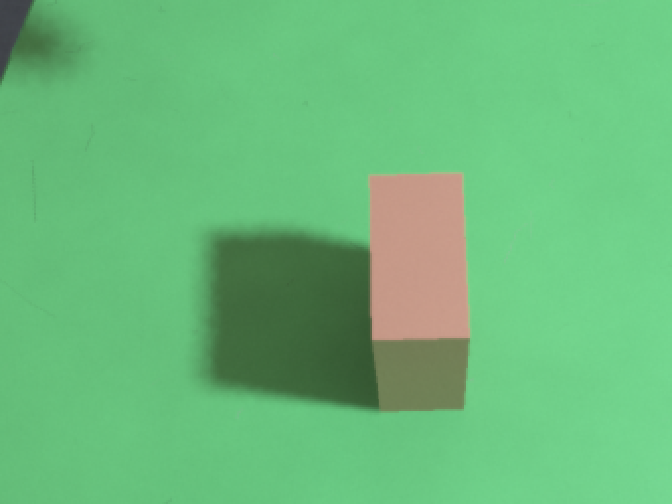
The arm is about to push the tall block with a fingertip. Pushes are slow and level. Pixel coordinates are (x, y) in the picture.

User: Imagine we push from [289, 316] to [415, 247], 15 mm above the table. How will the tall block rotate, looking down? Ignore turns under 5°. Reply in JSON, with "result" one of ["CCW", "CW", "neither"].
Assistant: {"result": "CW"}
